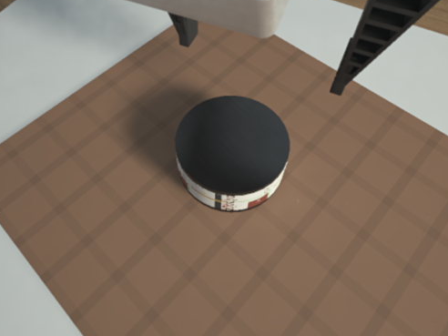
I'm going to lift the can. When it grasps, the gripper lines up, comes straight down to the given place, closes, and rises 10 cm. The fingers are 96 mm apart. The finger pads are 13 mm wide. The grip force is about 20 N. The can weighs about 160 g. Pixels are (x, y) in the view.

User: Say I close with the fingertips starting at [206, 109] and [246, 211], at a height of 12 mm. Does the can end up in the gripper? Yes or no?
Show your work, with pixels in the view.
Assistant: Way in: clear.
The fingers overlap it by 23 mm from their tips.
Width at the pads: 84 mm
Once gripped, the pads press on it head-on.
Weight: about 160 g
Center of mass: [231, 152], 5 mm horizontally from the middle of where it's gripped
The pads can hold that.
Answer: Yes
